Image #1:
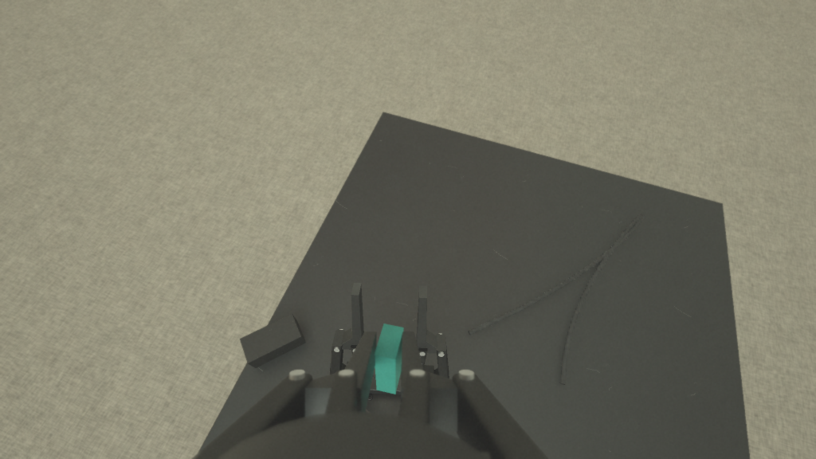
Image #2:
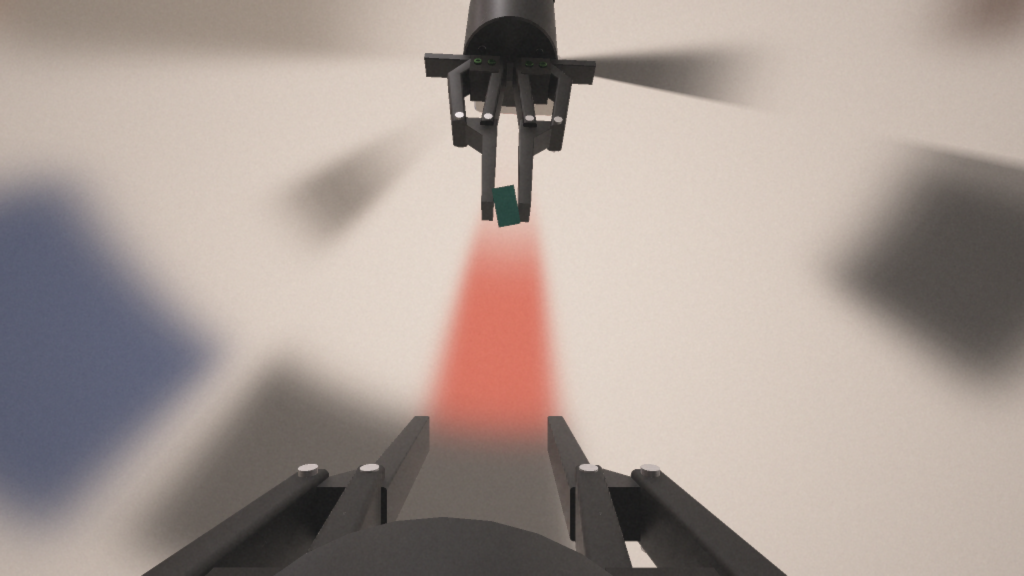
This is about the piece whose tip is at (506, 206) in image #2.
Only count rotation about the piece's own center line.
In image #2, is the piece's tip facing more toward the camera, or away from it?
toward
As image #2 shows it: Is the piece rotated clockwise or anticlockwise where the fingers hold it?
anticlockwise
